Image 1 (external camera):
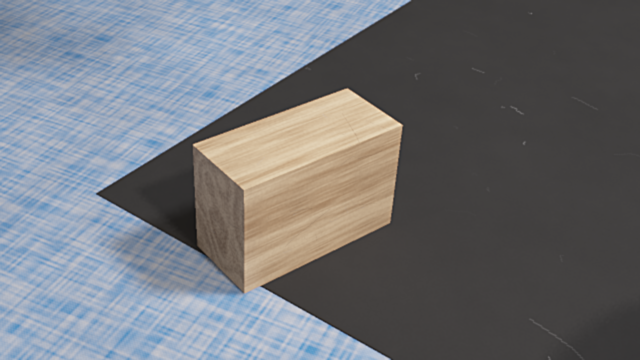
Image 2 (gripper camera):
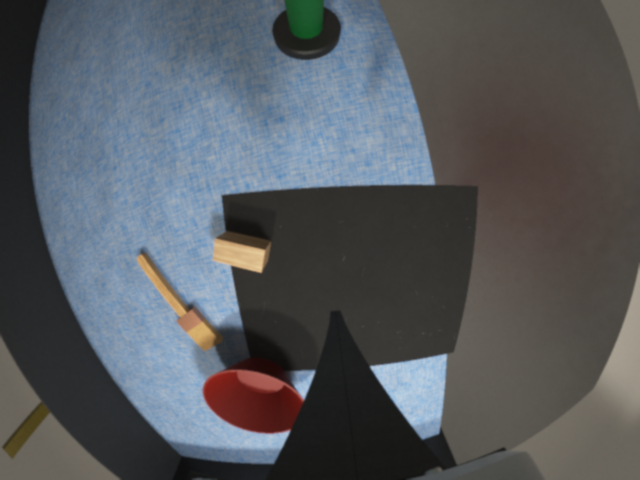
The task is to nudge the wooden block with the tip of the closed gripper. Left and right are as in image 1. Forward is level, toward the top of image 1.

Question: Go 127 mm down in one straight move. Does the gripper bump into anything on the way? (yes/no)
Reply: no
